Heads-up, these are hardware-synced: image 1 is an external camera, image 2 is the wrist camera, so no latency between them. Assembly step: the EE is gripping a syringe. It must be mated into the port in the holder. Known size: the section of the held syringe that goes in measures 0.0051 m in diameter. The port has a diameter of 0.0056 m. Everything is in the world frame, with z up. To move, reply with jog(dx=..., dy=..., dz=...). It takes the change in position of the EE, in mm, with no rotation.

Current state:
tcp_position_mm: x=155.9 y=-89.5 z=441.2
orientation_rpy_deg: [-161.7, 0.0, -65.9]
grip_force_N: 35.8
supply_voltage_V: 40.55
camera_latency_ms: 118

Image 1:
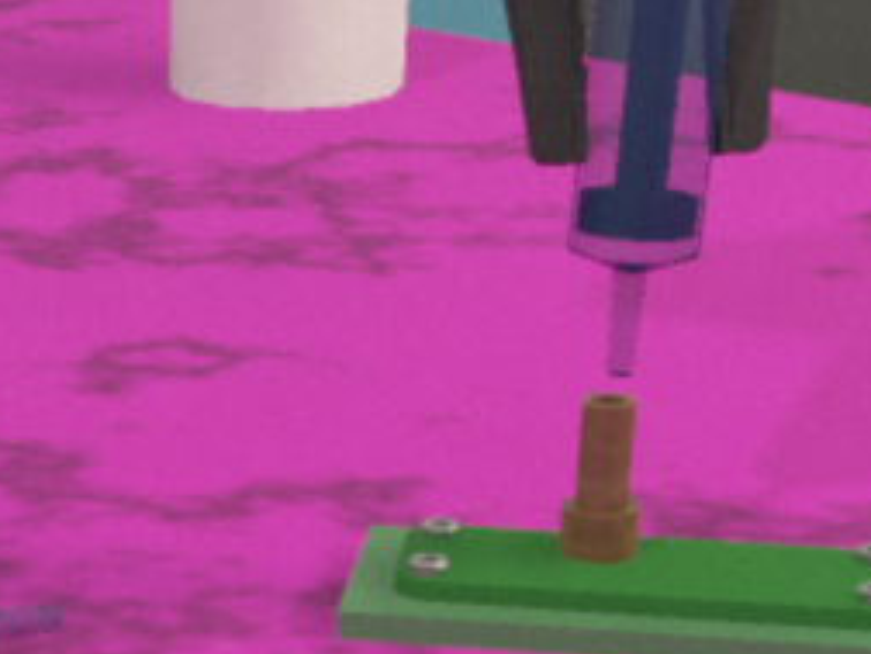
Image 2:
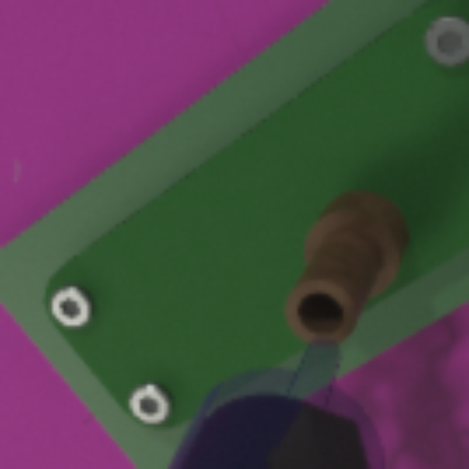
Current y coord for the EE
-89.5

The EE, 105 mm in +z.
jog(dx=0.0, dy=0.0, dz=105.0)
